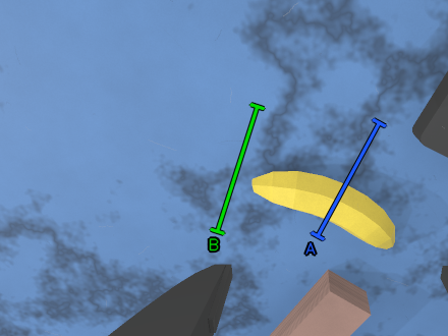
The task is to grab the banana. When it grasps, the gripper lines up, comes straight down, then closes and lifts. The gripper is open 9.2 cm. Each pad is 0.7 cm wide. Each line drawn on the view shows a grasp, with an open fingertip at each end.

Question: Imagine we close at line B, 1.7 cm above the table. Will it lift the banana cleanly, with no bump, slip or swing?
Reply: No.
